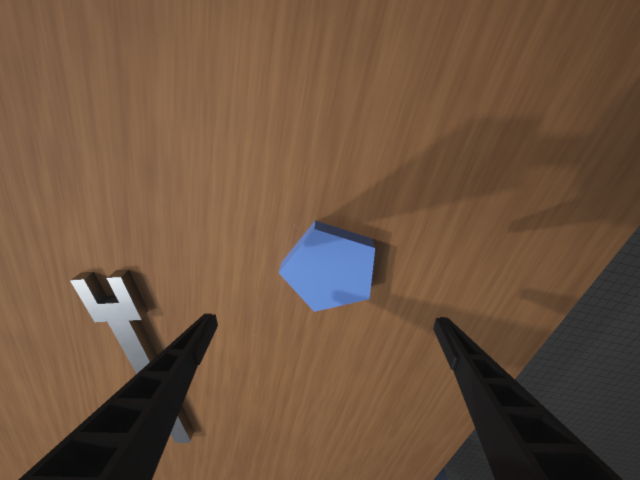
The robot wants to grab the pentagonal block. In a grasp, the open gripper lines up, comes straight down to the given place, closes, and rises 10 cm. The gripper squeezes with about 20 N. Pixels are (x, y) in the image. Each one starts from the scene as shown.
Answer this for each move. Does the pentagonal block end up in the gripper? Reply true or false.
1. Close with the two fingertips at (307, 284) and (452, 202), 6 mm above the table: false
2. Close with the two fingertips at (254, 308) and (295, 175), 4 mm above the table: false
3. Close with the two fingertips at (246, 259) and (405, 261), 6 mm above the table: true
